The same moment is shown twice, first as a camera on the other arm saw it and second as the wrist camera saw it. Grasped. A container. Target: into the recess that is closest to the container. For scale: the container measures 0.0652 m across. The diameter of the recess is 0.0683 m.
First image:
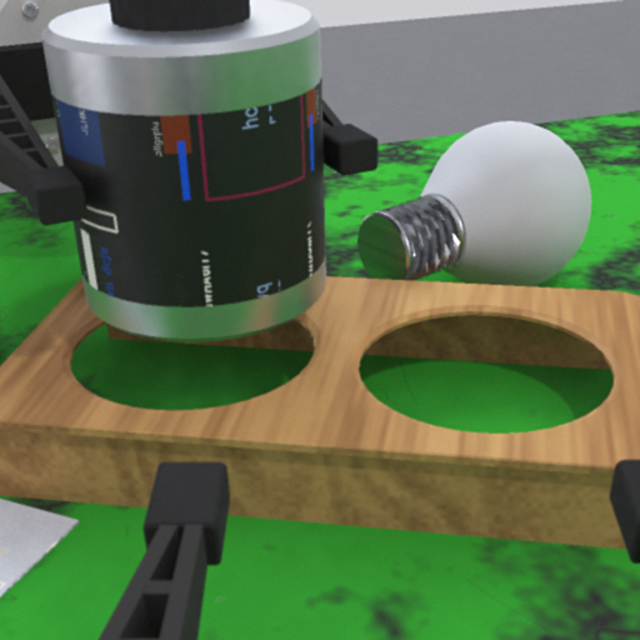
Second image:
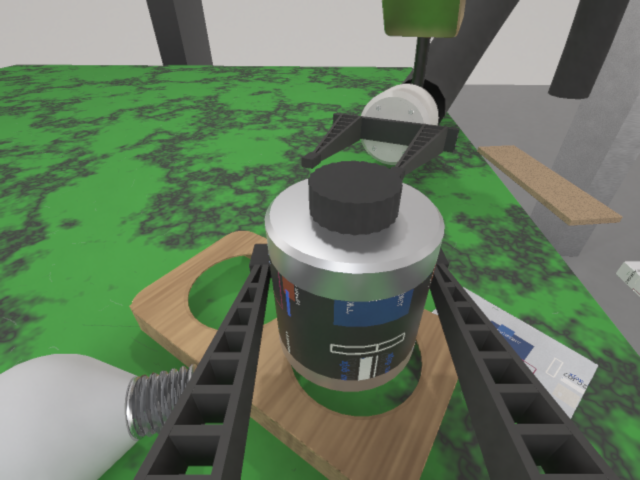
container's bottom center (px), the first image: (207, 291)
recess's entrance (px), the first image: (193, 344)
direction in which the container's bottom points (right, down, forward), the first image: [0.01, 0.83, 0.55]
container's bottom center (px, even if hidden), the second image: (345, 330)
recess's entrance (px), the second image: (355, 348)
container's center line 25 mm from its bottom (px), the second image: (347, 294)
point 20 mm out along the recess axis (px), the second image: (357, 323)
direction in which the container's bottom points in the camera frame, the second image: [0.01, 0.80, 0.60]
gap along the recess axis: 15 mm
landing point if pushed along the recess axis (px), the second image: (344, 348)
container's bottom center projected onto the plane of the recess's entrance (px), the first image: (212, 340)
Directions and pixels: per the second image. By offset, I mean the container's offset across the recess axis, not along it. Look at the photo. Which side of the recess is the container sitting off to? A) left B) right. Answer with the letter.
A
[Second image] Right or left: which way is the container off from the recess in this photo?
It's off to the left.
